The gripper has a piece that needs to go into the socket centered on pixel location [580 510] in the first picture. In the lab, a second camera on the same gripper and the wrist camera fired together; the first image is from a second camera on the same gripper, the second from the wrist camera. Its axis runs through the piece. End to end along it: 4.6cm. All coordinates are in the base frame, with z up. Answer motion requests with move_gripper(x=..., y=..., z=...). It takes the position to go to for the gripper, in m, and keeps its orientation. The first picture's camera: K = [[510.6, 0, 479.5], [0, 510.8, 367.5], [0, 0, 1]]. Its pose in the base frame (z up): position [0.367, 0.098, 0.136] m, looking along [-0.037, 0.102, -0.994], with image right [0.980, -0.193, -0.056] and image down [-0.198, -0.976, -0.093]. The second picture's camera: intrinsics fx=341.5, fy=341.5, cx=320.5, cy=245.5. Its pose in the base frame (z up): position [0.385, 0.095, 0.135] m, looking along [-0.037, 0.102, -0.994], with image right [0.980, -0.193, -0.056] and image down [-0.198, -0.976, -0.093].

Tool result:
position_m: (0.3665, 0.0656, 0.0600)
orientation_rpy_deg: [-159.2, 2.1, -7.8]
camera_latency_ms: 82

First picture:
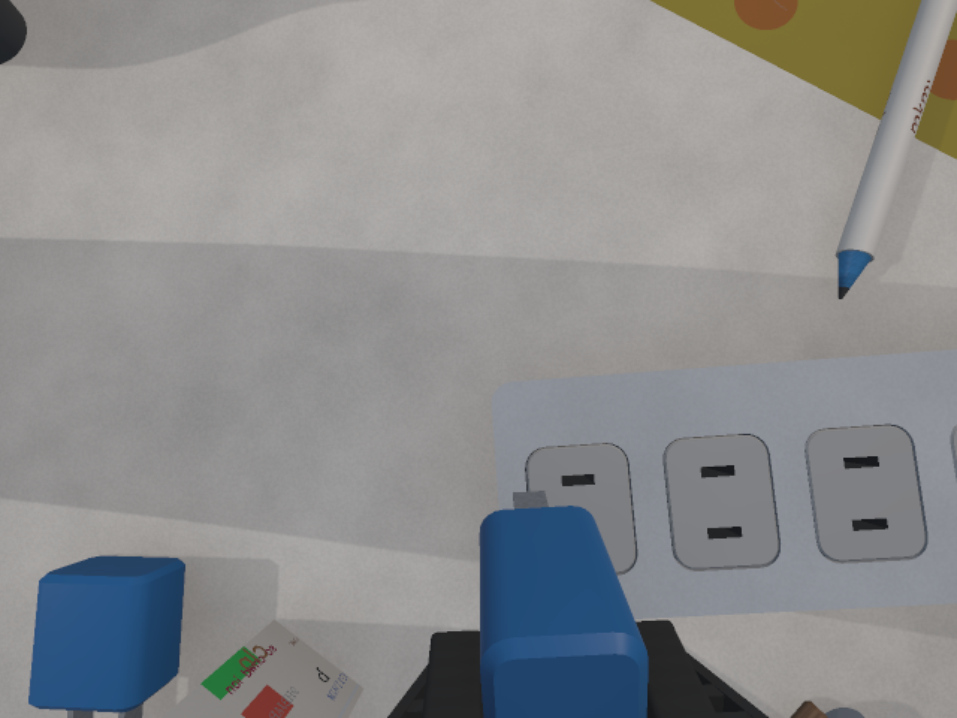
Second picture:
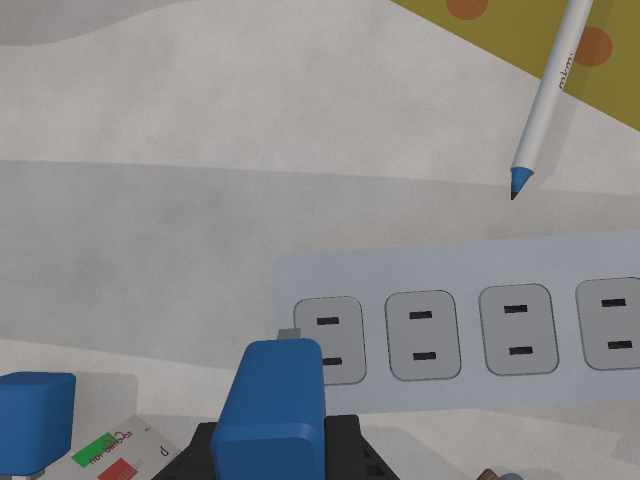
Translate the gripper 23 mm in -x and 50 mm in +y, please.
move_gripper(x=0.3435, y=0.1156, z=0.0600)
